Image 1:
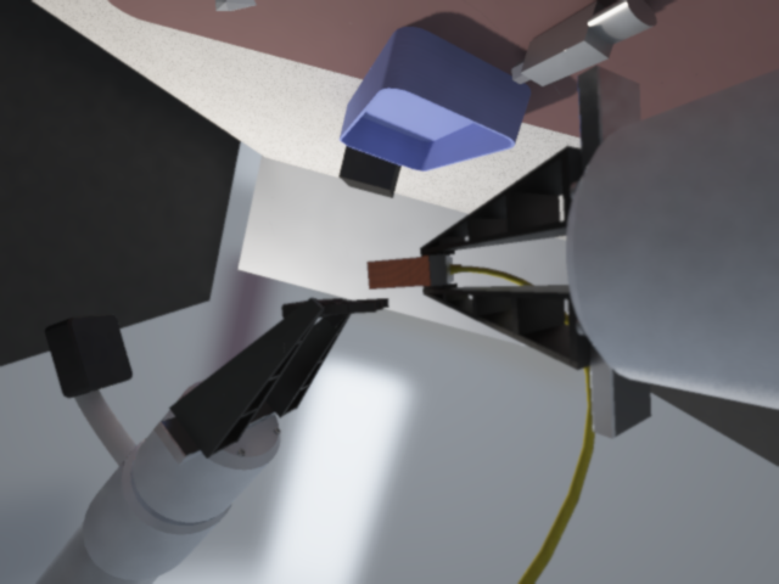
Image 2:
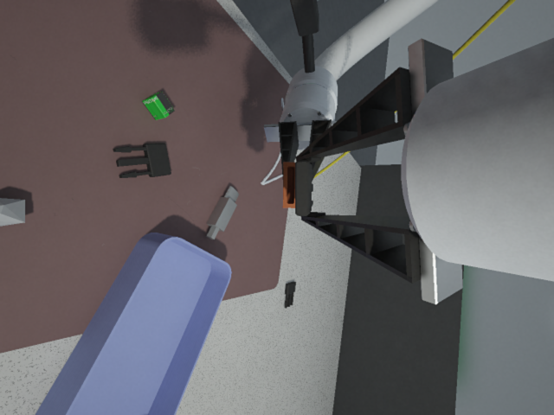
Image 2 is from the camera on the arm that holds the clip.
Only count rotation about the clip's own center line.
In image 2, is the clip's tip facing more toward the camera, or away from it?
away
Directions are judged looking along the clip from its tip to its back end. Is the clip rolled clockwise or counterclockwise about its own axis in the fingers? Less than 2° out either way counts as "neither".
counterclockwise
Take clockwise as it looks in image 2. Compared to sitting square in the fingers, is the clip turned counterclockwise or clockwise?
clockwise
